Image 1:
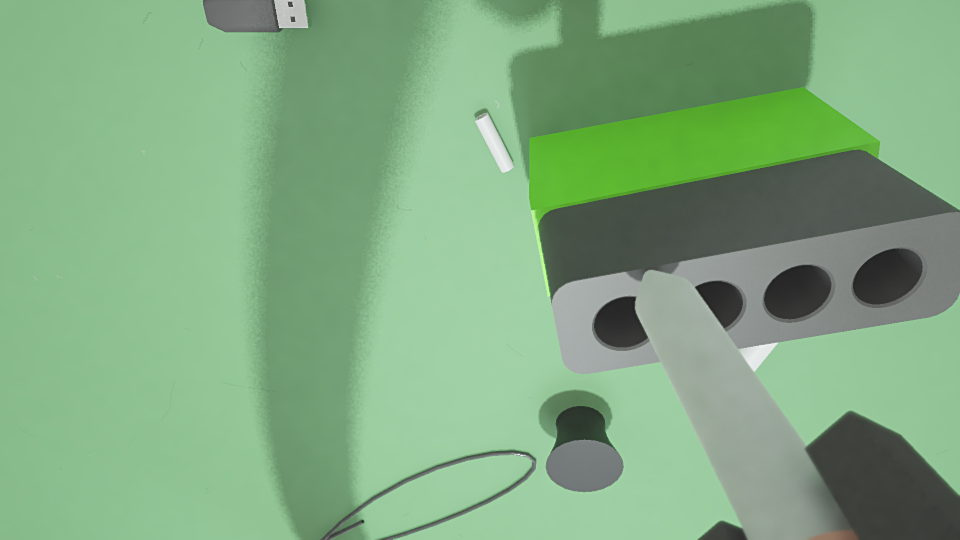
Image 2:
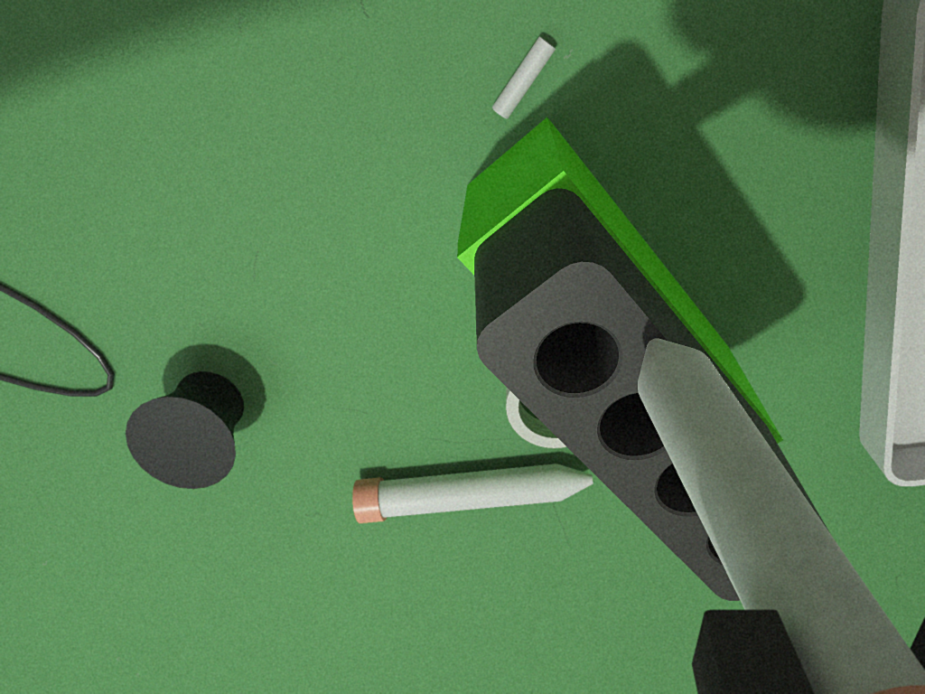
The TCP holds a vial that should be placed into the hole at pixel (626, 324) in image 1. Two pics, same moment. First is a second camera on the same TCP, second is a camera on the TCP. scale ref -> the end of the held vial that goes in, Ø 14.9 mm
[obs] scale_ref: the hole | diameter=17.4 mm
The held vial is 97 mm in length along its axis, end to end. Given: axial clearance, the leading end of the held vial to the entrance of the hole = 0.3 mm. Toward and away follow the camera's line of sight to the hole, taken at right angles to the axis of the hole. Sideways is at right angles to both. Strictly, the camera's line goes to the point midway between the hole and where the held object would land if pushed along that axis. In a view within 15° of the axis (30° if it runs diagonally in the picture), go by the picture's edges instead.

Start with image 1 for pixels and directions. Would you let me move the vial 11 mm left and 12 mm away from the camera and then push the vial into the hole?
No. Swing the vial's back end 3 degrees left and 3 degrees away from the camera, pivoting on its tip. Then make that move, and push it straight in.
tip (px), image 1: [650, 276]
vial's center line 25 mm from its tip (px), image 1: [681, 328]
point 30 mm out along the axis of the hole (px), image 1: [652, 400]
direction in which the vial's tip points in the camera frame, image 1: [-0.03, -0.46, 0.89]
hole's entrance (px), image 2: [577, 360]
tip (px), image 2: [655, 346]
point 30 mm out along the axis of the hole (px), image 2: [600, 448]
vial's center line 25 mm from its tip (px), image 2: [696, 415]
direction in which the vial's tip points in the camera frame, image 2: [-0.07, -0.51, 0.86]
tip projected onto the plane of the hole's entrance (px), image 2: [655, 345]
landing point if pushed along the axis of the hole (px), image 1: [650, 275]
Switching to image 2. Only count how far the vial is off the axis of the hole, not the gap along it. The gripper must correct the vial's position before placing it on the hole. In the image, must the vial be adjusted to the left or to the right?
To the left
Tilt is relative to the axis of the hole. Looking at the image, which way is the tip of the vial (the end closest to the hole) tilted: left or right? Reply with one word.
left
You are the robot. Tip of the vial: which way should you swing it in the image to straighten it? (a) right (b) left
a
